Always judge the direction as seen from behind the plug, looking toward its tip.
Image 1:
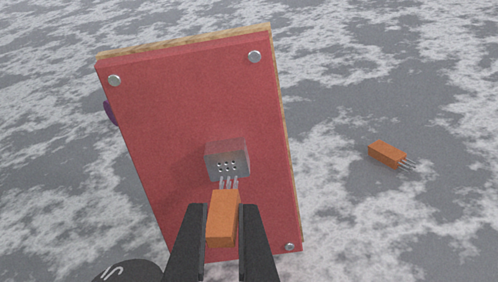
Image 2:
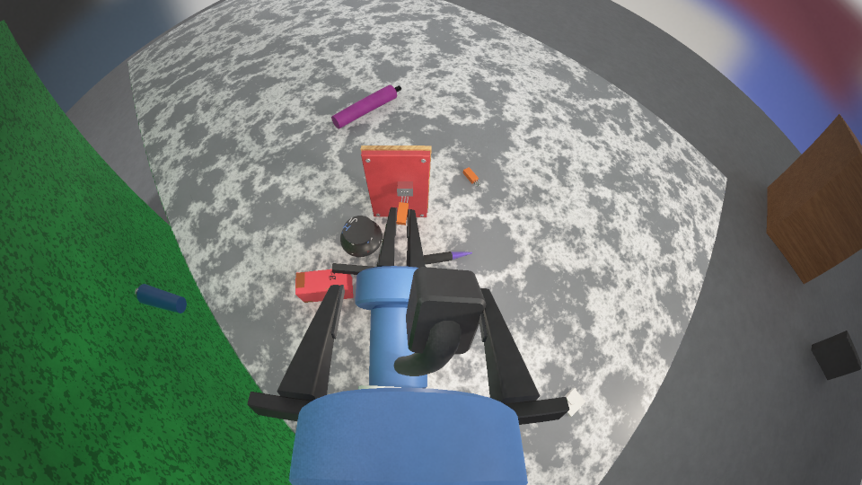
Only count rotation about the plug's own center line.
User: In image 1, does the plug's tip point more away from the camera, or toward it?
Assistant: Away
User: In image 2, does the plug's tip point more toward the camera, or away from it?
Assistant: Away
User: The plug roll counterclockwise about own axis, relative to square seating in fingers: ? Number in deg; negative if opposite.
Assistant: +11
